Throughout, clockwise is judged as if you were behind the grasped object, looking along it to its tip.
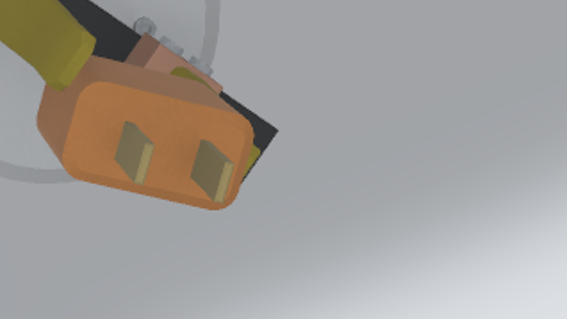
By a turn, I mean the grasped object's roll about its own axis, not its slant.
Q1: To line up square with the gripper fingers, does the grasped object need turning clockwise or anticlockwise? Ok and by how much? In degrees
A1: anticlockwise, 20°
